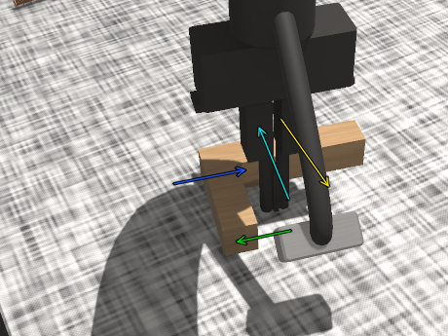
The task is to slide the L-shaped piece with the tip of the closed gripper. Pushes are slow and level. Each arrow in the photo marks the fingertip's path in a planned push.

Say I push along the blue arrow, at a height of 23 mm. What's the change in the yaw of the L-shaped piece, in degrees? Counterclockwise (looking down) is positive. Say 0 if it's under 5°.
0
